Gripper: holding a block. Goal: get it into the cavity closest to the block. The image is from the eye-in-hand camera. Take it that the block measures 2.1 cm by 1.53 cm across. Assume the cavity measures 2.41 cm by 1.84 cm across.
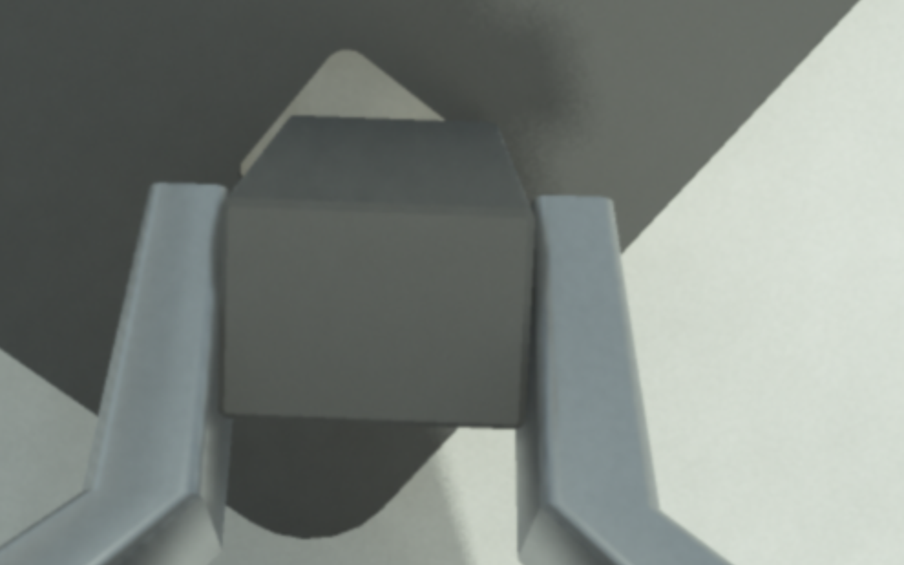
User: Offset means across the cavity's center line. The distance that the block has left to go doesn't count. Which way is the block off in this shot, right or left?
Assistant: It's off to the right.

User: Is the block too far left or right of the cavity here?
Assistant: right

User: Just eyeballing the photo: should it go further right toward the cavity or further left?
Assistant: It should go further left.

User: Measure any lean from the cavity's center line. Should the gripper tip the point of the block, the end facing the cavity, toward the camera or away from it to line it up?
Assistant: Toward the camera

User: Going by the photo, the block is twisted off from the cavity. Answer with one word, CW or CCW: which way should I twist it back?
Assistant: CW

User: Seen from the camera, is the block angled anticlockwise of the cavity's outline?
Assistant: Yes
